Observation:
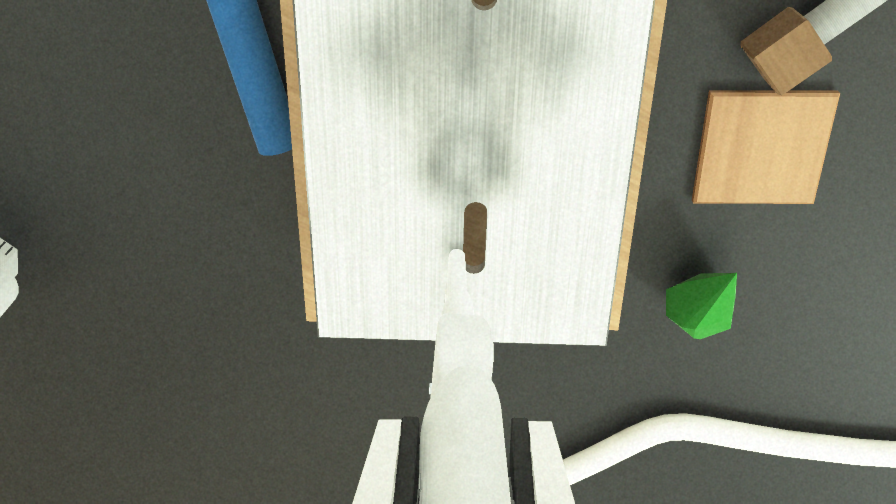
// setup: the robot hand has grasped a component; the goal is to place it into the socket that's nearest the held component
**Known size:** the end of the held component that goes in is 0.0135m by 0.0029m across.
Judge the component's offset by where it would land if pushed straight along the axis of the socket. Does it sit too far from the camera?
Yes.

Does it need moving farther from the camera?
No.

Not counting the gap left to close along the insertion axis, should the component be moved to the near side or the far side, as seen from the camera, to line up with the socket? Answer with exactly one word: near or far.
near

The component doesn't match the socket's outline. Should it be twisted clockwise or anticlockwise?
anticlockwise

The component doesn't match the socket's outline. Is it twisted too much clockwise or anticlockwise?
clockwise

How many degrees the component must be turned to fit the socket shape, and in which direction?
3.6° counterclockwise

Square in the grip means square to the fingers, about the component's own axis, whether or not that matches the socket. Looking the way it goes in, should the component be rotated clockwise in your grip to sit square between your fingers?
No

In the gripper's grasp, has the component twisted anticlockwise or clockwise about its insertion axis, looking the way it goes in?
Clockwise

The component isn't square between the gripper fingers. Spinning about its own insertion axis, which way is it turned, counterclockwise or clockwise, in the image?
clockwise

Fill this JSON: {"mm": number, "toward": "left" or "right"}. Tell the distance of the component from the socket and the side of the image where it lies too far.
{"mm": 3.6, "toward": "left"}

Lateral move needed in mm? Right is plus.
3.6 mm

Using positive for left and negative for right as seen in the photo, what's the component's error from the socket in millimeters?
+3.6 mm

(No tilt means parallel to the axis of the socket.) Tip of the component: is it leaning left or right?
Left.
